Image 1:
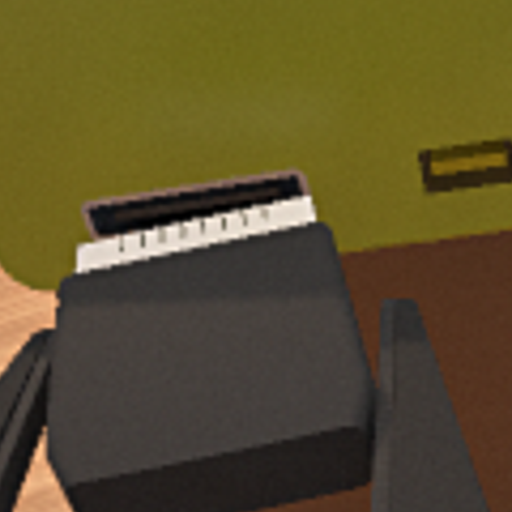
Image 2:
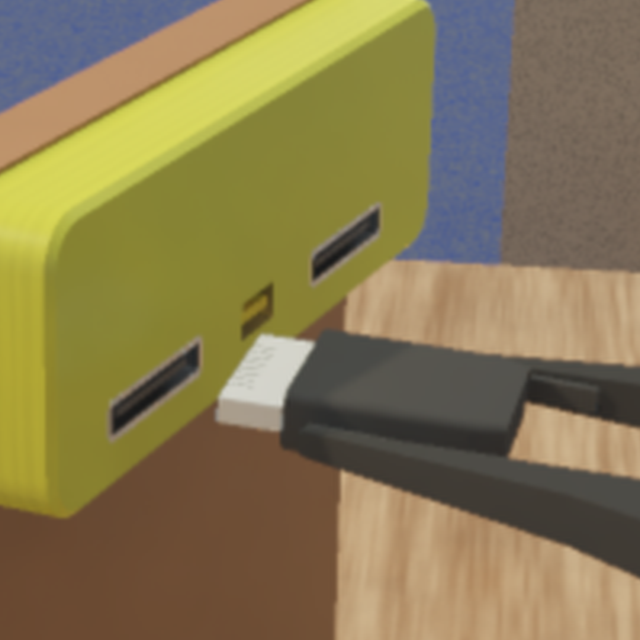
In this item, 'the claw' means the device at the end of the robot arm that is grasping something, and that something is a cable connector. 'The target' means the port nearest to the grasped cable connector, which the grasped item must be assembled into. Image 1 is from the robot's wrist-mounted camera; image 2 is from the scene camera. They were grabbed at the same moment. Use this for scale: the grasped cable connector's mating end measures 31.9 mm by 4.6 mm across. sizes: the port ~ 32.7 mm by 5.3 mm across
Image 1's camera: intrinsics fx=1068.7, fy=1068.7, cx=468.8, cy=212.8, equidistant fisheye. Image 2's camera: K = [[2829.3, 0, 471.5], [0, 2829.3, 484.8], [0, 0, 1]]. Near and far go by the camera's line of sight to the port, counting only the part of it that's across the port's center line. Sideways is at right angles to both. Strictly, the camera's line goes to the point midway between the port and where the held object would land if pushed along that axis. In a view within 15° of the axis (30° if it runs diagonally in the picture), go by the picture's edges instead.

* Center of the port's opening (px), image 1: (194,207)
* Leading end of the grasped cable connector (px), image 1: (196,234)
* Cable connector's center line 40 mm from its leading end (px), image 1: (215,442)
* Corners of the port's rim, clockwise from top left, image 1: (86,207), (298,174), (306,206), (97,237)
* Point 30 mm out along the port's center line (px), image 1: (151,331)
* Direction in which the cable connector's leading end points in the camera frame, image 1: [-0.25, -0.52, 0.82]
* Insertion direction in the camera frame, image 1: [-0.04, -0.51, 0.86]
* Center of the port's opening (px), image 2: (156,387)
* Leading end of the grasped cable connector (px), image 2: (239,377)
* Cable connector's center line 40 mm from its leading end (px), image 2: (477,414)
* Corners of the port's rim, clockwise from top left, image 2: (110,407), (199,340), (199,369), (111,437)
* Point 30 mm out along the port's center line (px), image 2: (322,420)
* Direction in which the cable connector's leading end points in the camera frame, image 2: [-0.98, -0.16, 0.09]
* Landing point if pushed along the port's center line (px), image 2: (166,363)
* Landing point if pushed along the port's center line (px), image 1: (213,185)
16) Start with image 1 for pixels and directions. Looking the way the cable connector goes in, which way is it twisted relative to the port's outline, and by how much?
Clockwise, 3°
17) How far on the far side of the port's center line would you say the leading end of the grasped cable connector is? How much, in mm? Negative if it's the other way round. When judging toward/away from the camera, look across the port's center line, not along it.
-4.6
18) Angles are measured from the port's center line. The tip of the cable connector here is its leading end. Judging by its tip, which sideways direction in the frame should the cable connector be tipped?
Right
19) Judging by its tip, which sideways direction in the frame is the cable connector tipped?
Left
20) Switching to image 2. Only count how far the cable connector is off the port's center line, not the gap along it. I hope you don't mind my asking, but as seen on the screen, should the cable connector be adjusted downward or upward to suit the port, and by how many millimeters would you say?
Downward, 4.4 mm
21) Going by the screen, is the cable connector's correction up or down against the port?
The correction is down on the screen.
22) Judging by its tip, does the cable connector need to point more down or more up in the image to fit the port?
up
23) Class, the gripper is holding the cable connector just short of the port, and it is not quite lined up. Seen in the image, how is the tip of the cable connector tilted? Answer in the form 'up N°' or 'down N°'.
down 2°
